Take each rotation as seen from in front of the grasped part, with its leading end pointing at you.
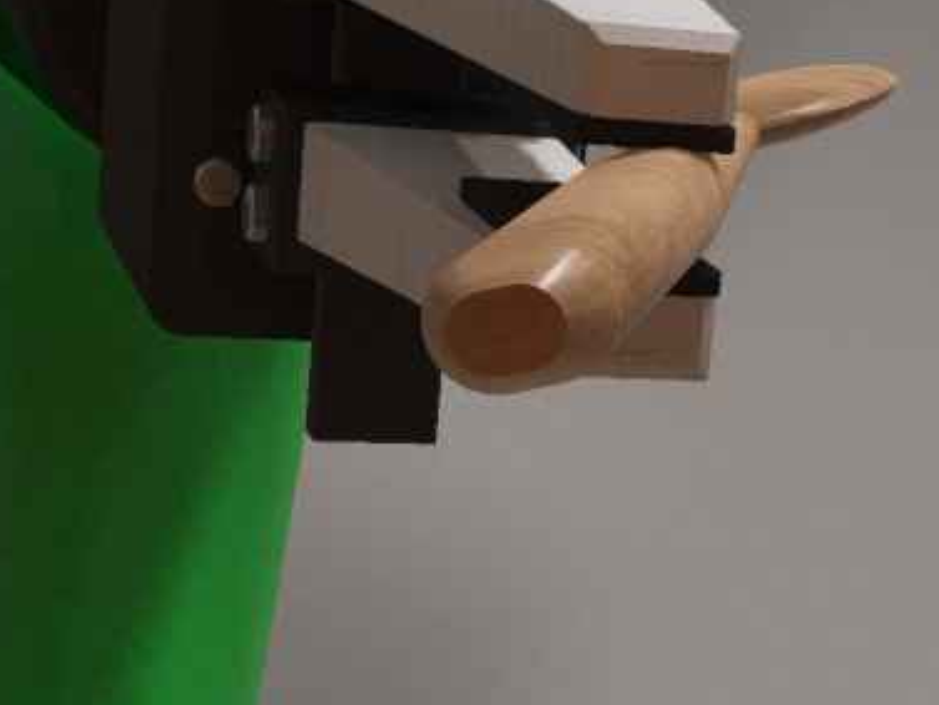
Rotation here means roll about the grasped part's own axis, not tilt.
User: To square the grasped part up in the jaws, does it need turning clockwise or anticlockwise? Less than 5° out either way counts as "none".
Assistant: Clockwise
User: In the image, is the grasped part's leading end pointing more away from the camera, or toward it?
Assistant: Toward
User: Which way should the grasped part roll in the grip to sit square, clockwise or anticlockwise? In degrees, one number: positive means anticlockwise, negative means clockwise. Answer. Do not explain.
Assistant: -19
